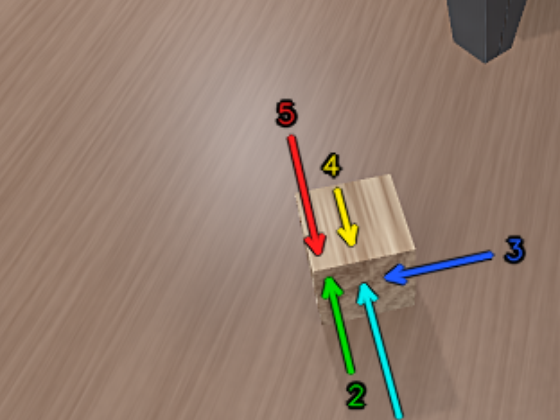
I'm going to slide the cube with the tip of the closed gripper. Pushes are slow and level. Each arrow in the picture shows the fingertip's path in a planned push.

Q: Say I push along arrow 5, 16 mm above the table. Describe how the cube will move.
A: It slides, and turns counterclockwise by about 35° (seen from above).
